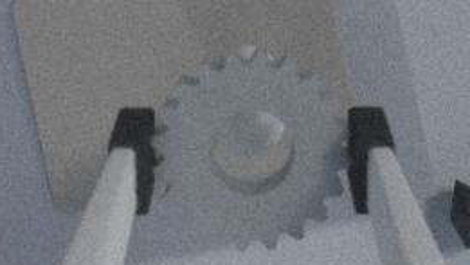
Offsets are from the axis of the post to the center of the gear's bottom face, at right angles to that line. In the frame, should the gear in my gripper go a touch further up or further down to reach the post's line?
up

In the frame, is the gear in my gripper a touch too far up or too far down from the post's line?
down
